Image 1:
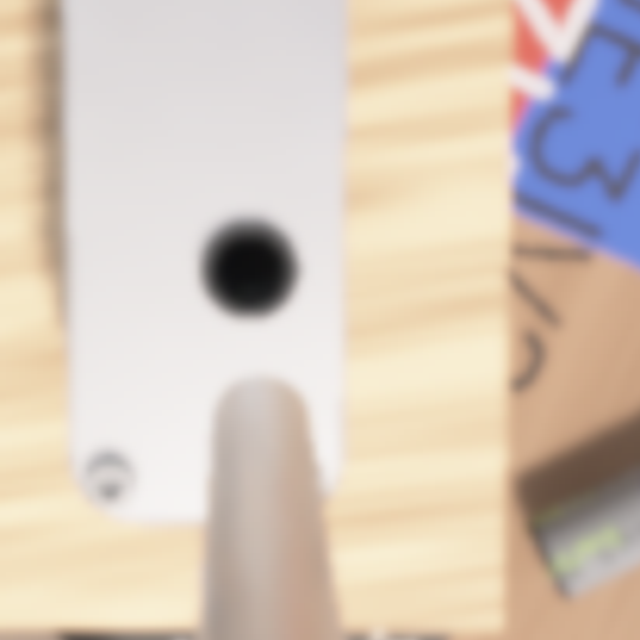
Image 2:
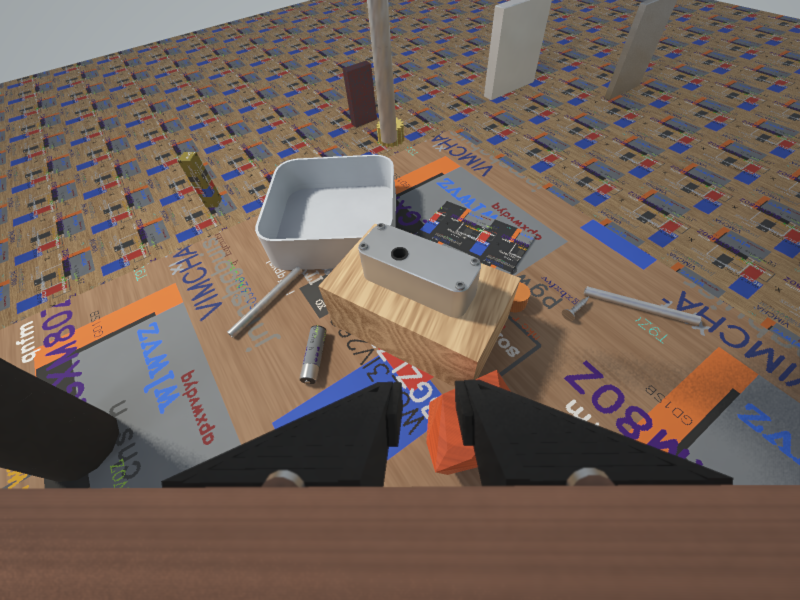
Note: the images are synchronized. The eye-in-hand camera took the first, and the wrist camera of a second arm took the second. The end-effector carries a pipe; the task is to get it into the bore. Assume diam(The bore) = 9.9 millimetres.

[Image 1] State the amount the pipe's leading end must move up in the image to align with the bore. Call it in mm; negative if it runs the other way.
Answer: 0

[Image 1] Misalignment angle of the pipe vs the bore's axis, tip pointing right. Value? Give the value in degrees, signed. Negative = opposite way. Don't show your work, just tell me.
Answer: 0.0
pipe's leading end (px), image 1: (261, 424)
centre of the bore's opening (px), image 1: (249, 271)
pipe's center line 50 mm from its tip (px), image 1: (268, 606)
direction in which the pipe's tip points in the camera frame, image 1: [0.06, -0.14, 0.99]
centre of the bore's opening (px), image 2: (399, 253)
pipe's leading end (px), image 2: (389, 139)
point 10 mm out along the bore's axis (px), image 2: (398, 243)
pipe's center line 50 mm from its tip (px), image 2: (379, 26)
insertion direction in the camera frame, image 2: [0.06, 0.59, 0.81]
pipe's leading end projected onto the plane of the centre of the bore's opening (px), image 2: (399, 253)
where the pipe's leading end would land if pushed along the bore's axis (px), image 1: (255, 270)
